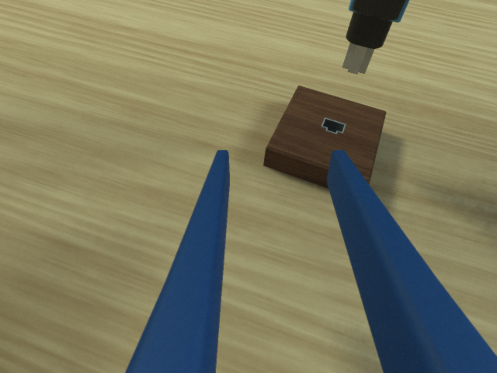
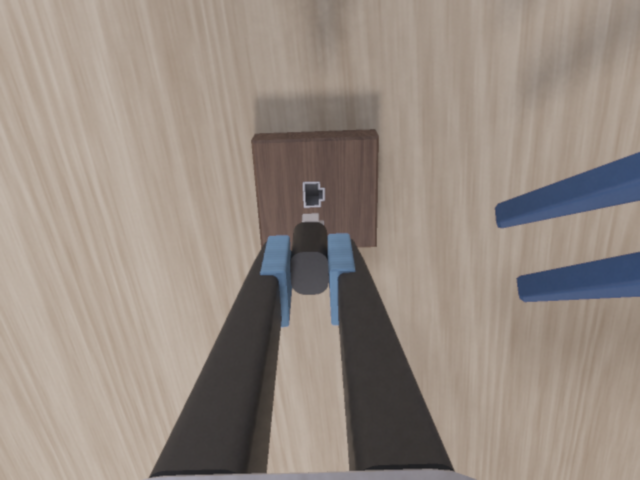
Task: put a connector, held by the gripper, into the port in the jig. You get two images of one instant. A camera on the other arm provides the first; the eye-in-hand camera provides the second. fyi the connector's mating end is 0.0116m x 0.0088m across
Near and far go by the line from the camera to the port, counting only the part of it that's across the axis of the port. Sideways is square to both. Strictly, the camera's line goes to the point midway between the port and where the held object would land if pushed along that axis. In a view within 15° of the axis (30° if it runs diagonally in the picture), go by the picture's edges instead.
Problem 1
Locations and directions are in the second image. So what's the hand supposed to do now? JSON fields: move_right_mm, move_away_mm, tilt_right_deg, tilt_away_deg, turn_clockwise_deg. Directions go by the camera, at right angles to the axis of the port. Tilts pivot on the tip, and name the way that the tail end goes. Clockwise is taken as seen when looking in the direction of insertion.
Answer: {"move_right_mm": 0.0, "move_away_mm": -0.1, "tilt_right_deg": 0, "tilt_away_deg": 0, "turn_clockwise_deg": 0}
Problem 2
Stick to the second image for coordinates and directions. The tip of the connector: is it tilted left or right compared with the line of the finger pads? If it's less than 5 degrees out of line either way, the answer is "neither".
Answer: neither
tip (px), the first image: [354, 67]
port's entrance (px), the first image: [333, 125]
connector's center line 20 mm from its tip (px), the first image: [368, 29]
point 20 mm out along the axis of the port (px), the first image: [343, 99]
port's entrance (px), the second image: [311, 194]
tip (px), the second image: [311, 226]
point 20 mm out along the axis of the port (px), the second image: [311, 208]
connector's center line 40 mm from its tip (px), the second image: [309, 270]
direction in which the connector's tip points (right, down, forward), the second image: [0.00, -0.42, 0.91]
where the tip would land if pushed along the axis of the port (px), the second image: [311, 194]
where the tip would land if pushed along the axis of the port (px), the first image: [333, 125]
